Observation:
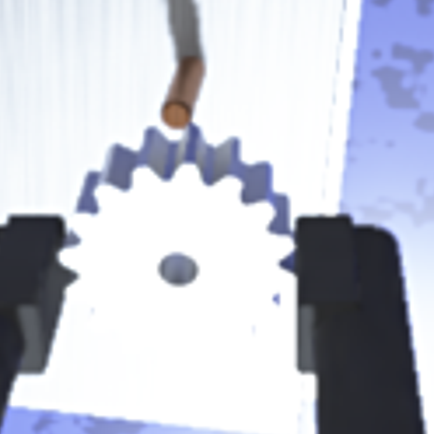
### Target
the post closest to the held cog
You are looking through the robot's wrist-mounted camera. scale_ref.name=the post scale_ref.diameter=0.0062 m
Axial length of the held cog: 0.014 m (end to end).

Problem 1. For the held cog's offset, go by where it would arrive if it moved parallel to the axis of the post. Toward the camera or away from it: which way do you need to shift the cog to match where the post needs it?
Away
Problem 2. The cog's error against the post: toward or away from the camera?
Toward
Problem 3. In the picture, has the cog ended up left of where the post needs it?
No
